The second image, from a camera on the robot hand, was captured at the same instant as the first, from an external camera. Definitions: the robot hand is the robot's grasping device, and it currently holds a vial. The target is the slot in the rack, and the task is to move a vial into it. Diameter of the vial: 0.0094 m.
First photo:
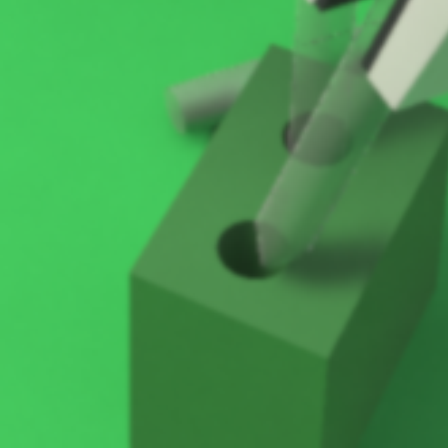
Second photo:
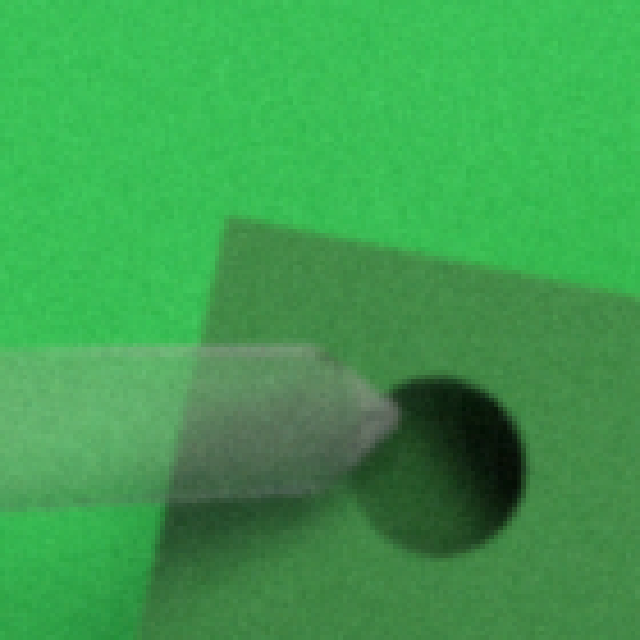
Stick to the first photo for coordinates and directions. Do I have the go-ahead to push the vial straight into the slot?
No. Swing the vial's rear end 17° to the left, pivoting on its tip. Move the vial 2.4 mm to the left and 3.7 mm further from the camera. Then slide it straight in.
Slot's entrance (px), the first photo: (253, 249)
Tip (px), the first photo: (268, 262)
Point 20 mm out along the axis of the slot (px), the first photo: (257, 168)
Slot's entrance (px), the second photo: (436, 466)
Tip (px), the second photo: (383, 416)
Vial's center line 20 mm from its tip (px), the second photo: (179, 423)
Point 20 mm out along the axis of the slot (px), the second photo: (319, 466)
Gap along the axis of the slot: 1.8 mm
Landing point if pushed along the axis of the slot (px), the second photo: (393, 416)
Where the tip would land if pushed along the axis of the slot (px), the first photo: (267, 269)
